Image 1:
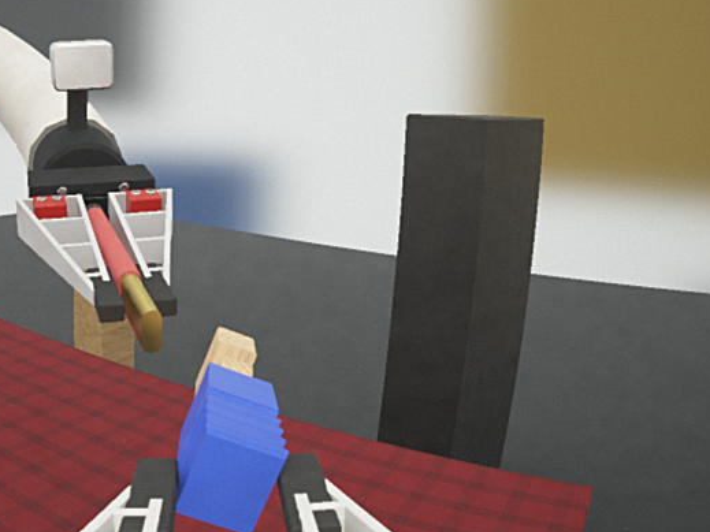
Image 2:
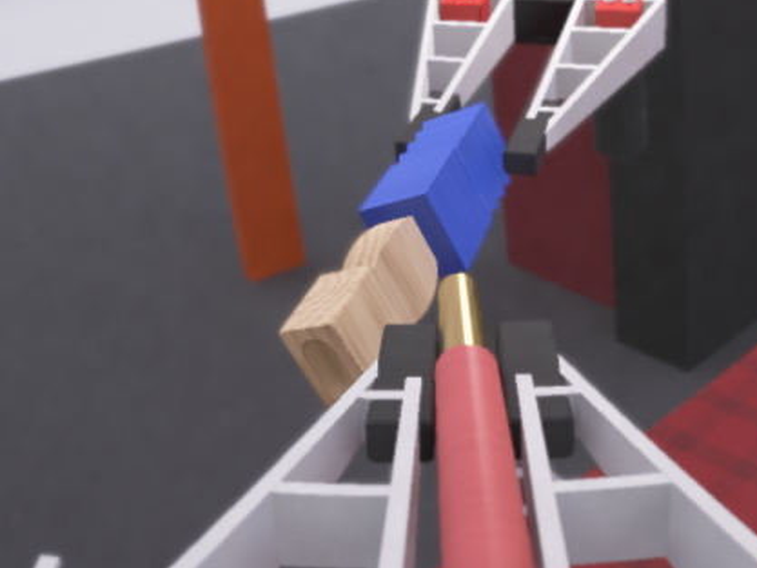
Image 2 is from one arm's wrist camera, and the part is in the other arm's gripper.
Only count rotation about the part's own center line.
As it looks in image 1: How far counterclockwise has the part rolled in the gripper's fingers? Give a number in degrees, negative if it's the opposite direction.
-23

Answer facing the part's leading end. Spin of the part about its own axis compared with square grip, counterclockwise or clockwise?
Counterclockwise
